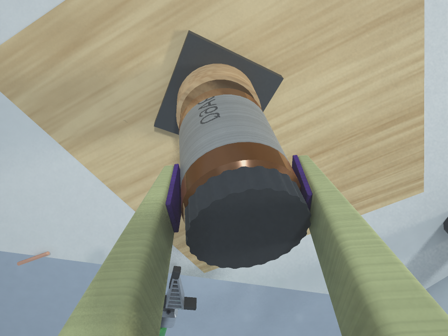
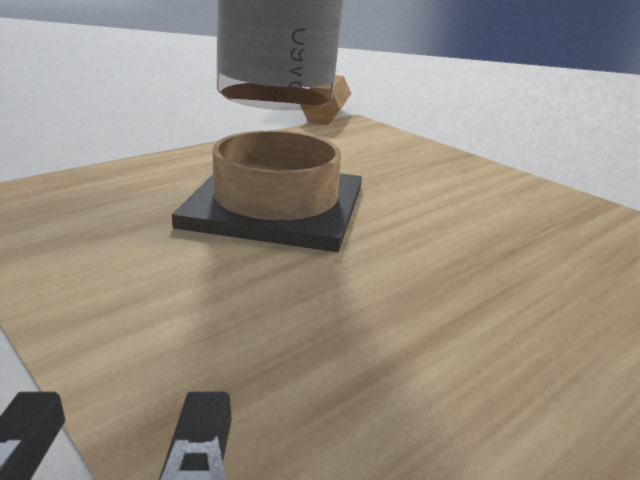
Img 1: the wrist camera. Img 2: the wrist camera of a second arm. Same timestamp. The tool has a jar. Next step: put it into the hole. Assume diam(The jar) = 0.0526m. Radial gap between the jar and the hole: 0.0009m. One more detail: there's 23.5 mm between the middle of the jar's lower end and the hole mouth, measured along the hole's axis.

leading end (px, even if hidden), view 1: [221, 127]
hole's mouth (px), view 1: [219, 117]
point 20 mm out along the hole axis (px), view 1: [222, 132]
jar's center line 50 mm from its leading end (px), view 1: [236, 181]
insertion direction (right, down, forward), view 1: [-0.11, -0.63, 0.77]
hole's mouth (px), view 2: [277, 149]
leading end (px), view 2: [274, 95]
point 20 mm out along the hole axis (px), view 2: [278, 106]
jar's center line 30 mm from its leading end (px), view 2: [279, 26]
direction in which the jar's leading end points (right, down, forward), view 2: [-0.10, 0.88, 0.46]
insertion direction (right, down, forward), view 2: [-0.06, 0.88, 0.47]
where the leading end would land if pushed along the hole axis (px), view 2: [273, 145]
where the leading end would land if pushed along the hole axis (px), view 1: [218, 109]

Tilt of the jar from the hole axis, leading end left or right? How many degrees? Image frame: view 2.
left, 2°

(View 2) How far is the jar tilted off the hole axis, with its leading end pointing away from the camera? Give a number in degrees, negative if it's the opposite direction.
0

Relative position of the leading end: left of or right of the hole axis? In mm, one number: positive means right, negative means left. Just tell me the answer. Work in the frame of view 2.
-1.8

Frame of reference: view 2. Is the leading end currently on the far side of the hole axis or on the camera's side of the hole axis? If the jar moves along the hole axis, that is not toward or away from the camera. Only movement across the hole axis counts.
far side

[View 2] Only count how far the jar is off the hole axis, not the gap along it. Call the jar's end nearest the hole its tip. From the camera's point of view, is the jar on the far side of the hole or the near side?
The far side

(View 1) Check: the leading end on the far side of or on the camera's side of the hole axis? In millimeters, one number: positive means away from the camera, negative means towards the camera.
-6.1
